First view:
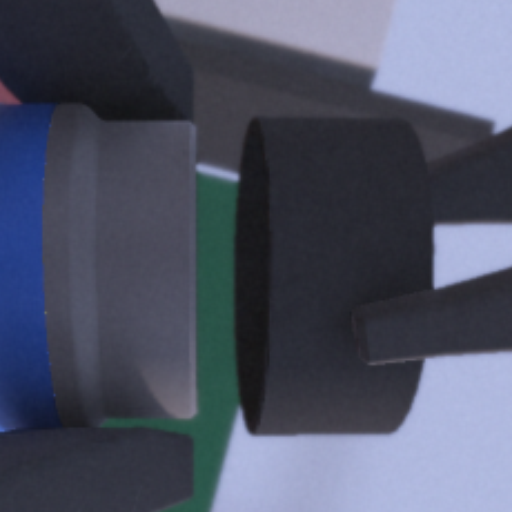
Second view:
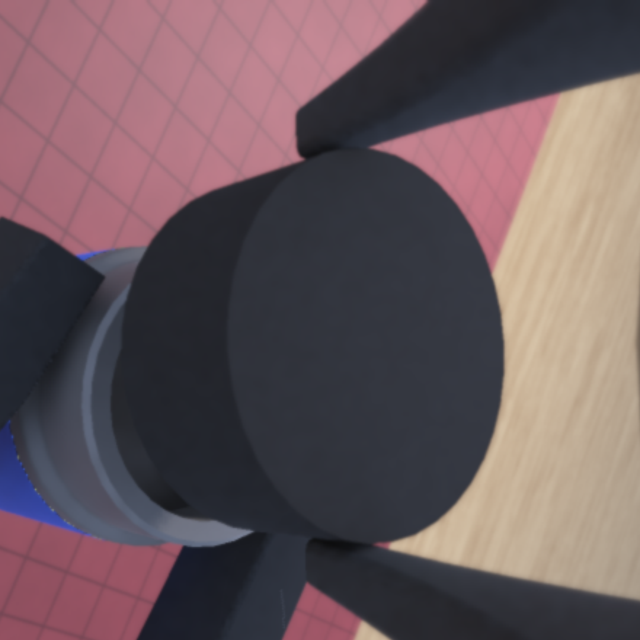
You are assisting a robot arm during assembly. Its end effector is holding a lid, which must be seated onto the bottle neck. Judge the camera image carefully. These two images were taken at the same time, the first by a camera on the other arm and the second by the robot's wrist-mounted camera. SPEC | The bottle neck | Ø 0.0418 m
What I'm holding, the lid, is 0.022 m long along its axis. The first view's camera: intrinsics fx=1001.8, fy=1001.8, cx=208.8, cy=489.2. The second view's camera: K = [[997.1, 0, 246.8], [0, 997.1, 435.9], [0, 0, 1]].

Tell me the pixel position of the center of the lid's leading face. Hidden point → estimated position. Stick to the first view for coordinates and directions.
[249, 281]
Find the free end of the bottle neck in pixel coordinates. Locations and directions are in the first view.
[196, 274]
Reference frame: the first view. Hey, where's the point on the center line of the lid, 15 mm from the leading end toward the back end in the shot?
[346, 281]
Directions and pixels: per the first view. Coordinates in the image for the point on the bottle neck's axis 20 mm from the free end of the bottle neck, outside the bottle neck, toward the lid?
[333, 274]
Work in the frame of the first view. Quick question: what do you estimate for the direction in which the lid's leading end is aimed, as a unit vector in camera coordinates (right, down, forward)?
[-1.00, 0.02, -0.08]
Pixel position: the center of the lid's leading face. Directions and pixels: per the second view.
[267, 358]
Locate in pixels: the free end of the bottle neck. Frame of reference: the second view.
[216, 401]
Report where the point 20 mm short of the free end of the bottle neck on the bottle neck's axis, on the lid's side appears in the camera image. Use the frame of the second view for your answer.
[309, 407]
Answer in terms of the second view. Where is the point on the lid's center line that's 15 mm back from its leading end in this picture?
[344, 350]
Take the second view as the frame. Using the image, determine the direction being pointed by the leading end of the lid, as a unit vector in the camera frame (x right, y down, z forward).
[-0.63, 0.00, 0.78]
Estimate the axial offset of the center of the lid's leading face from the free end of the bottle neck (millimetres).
8.0 mm
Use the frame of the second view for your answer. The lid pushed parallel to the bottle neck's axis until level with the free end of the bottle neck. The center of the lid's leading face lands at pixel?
[232, 358]
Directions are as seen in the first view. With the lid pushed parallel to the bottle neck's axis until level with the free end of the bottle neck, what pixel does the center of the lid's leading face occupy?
[196, 281]
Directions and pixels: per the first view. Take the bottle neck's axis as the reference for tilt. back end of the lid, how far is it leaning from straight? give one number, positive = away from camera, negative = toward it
+4°
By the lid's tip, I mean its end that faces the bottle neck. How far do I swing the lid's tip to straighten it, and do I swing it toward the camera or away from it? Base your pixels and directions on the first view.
4°, away from the camera
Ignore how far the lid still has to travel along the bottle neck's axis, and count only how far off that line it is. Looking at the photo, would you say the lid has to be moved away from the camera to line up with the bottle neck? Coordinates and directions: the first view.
No
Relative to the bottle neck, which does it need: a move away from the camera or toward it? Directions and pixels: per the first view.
toward
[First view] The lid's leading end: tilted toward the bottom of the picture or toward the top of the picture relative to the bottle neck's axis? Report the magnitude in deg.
0°
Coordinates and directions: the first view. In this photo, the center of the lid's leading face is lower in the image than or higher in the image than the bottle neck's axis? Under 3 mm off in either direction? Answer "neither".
neither
